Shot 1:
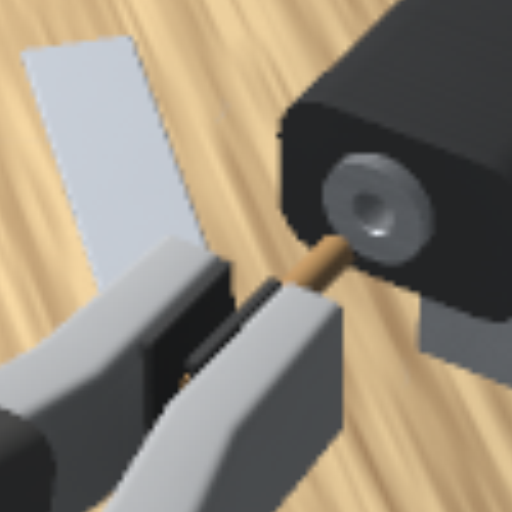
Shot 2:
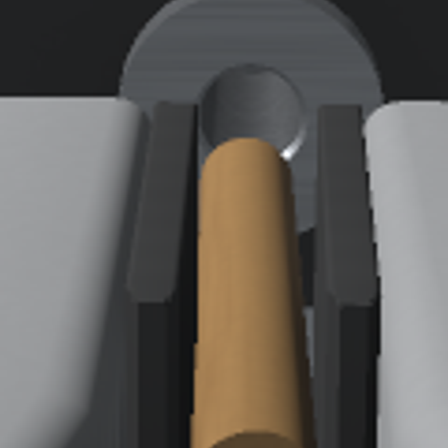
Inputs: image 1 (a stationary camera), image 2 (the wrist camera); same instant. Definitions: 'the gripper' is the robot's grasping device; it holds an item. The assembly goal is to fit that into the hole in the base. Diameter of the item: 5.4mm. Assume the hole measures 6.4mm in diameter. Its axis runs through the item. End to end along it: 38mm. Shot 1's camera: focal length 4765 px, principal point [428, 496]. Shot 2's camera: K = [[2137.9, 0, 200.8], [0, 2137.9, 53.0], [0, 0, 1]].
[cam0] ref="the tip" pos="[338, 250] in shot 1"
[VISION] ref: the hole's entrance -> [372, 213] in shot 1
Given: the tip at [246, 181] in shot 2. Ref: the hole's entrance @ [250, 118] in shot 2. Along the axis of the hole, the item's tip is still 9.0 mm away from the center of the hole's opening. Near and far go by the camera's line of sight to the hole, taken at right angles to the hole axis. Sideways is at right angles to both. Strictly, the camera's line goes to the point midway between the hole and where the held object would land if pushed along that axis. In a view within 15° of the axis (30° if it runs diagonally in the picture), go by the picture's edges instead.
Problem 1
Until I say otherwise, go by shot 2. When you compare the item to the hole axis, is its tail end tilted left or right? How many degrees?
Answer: right, 1°
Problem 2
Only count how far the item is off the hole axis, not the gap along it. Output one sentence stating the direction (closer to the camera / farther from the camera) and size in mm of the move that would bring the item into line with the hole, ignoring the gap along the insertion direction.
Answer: Move it 0.6 mm closer to the camera.
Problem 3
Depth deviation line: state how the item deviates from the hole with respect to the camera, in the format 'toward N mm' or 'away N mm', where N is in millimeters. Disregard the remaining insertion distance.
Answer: away 0.6 mm
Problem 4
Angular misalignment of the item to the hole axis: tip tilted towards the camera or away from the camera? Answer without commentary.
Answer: away
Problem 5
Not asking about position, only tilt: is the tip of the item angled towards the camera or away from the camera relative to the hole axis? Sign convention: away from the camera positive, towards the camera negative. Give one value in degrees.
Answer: 2
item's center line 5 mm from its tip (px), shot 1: [319, 269]
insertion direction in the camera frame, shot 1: [0.51, -0.57, 0.64]
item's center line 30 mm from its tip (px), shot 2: [253, 406]
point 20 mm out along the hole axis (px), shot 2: [247, 246]
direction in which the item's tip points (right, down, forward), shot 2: [0.01, -0.28, 0.96]
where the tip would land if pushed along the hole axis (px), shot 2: [247, 127]
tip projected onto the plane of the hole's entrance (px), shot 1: [371, 216]
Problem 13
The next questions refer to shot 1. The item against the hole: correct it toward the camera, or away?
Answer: toward the camera
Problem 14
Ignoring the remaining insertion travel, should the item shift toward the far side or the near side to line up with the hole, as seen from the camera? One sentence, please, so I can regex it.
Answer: It should shift toward the near side.
